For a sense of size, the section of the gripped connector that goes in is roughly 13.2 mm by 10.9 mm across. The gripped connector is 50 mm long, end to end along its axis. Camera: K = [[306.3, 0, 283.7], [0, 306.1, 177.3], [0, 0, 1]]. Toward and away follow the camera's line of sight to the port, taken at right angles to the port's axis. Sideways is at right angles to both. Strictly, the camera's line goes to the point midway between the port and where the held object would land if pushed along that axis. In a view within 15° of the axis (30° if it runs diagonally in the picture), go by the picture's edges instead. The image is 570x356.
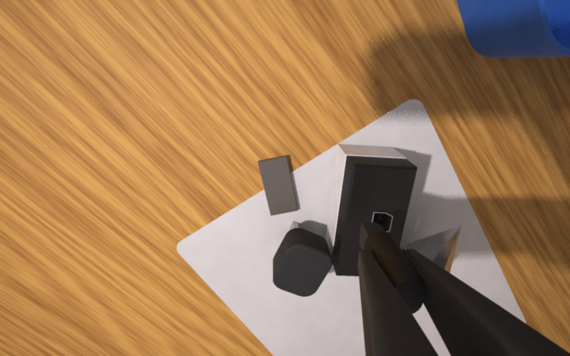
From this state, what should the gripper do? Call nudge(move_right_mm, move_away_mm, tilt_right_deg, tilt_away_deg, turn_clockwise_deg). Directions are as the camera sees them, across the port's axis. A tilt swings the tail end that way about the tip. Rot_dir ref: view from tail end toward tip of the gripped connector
nudge(8.4, 12.5, 0, 0, 4)
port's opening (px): [381, 223]
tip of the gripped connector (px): [370, 232]
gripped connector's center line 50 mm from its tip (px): [406, 298]
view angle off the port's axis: 34.4°
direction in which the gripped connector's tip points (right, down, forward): [-0.03, -0.35, 0.94]
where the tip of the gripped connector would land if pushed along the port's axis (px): [360, 214]
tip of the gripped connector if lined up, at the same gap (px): [393, 241]
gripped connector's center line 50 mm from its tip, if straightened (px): [406, 298]
